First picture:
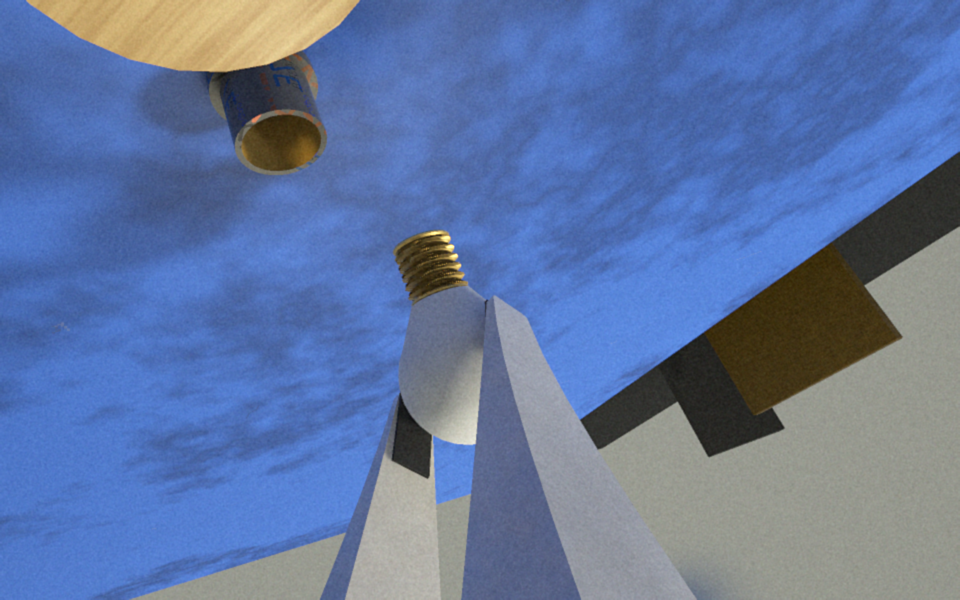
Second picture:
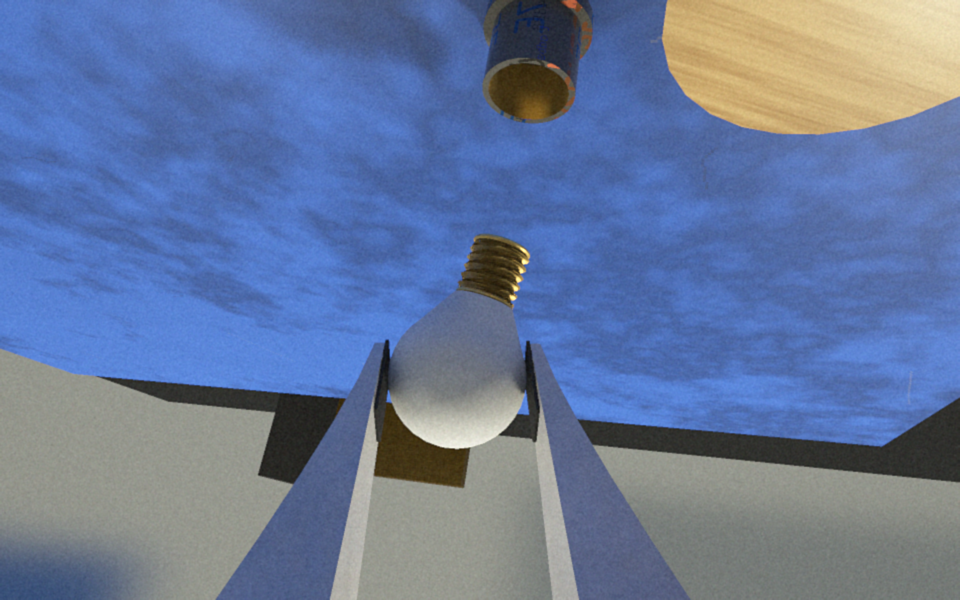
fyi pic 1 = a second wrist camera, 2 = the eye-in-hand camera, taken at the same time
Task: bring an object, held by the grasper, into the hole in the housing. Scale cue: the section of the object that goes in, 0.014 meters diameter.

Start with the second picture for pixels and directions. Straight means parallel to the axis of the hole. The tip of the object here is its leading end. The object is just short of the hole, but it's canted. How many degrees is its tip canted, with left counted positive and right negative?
-10°
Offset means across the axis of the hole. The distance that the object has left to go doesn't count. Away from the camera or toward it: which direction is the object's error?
Away from the camera.
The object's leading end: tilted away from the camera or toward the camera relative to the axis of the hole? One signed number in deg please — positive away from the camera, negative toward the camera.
-10
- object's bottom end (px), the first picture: (420, 241)
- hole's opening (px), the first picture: (282, 144)
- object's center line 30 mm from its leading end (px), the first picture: (465, 365)
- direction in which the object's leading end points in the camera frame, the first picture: [-0.35, -0.92, 0.18]
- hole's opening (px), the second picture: (528, 92)
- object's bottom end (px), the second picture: (502, 245)
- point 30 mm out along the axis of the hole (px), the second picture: (507, 230)
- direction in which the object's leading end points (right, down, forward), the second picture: [0.32, -0.93, 0.19]
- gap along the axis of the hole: 16.9 mm
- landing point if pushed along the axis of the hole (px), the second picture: (512, 183)
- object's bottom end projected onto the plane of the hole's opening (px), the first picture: (397, 185)
